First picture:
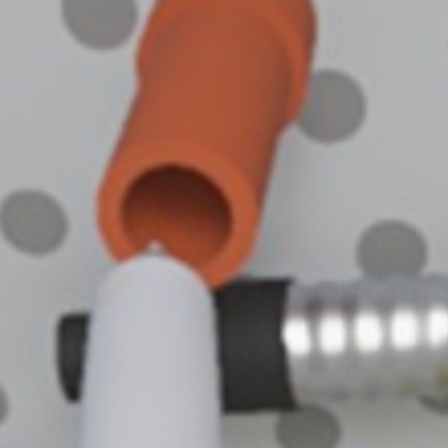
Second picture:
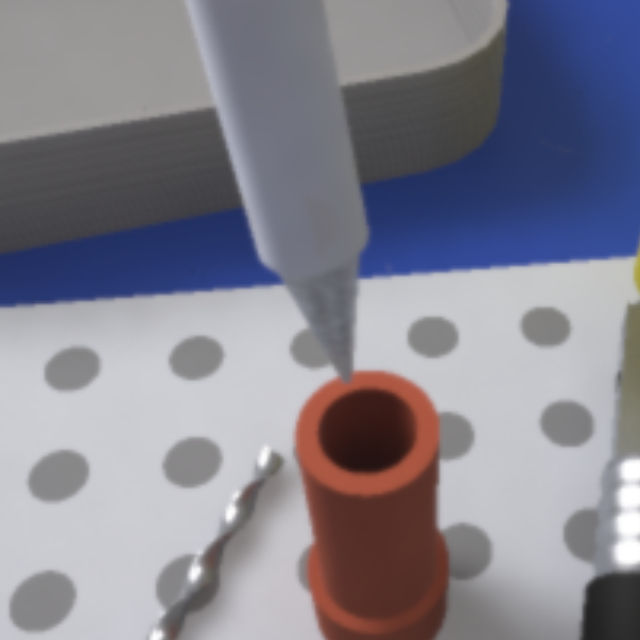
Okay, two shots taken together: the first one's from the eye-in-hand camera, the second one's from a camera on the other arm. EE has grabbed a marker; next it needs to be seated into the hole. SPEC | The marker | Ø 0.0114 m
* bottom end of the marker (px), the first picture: (154, 250)
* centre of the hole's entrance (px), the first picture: (176, 217)
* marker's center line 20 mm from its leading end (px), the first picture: (153, 314)
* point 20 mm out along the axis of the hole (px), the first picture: (148, 307)
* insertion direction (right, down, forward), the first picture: [0.09, -0.65, 0.76]
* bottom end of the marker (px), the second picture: (347, 380)
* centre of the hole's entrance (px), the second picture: (367, 429)
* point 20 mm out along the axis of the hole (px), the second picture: (360, 336)
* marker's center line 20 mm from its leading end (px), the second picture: (314, 245)
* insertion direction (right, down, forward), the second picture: [-0.06, 0.63, 0.78]
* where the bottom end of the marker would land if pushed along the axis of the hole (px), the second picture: (352, 430)
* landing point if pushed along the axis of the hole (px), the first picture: (170, 201)
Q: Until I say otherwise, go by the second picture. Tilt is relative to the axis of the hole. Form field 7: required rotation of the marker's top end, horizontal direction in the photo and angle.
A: Right, 5°
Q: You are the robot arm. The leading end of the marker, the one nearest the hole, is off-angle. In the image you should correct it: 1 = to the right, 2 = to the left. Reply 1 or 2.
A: 2
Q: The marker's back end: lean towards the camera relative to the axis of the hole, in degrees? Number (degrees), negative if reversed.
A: -12
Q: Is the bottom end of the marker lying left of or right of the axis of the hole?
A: left
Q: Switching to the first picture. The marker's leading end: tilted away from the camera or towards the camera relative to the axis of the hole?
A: away
